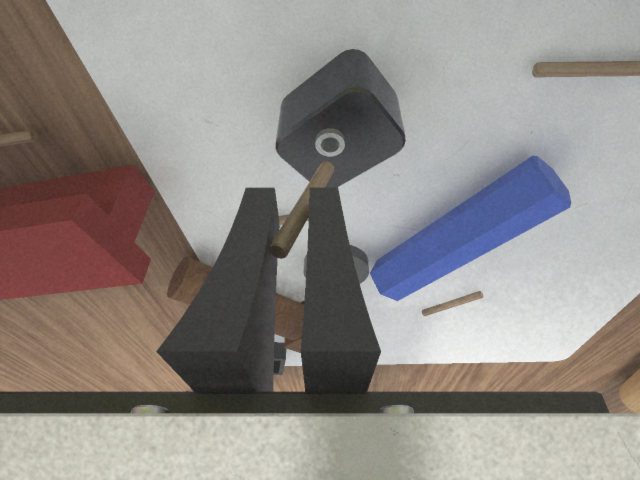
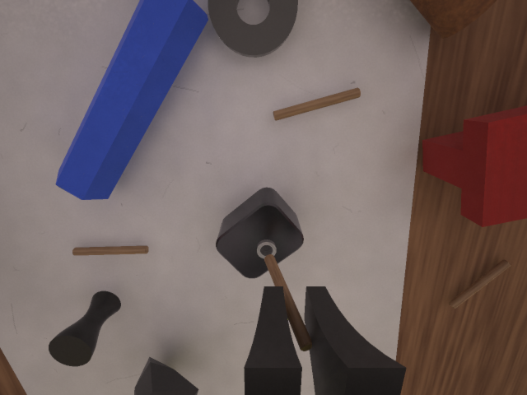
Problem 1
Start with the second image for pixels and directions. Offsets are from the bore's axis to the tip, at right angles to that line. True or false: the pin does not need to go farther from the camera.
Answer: False
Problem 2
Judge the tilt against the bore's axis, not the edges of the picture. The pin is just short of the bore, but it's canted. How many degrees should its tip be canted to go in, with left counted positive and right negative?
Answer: -15°
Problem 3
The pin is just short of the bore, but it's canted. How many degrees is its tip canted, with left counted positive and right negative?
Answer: +15°
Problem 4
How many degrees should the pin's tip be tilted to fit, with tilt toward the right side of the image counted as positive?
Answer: 15°
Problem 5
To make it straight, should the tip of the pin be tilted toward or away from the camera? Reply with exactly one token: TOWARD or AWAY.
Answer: AWAY
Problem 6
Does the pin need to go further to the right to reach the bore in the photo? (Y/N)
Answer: N
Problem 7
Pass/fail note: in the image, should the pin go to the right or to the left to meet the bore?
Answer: To the left
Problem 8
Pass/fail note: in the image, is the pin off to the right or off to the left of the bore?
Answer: Off to the right
